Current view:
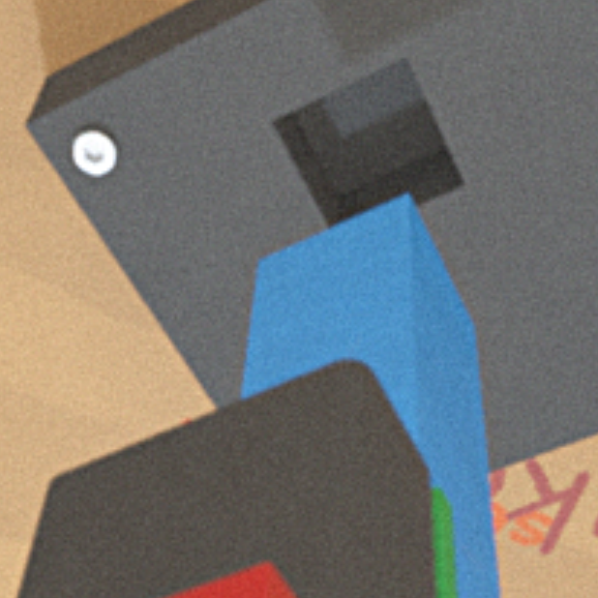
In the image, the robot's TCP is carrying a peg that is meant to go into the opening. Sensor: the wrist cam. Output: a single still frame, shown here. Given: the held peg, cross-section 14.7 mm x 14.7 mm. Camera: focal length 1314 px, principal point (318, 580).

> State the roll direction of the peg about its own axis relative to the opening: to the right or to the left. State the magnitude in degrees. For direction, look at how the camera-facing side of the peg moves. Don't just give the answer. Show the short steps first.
Across its tip, its midline runs from (296, 322) to (442, 260)
Matched to the opening, that would run from (296, 322) to (442, 260)
So it's rolled about 0°
So: 0°
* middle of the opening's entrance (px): (369, 153)
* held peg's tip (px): (368, 292)
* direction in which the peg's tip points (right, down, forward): [0.03, -0.69, 0.72]
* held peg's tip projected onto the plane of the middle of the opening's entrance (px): (369, 152)
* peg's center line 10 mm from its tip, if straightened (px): (367, 353)
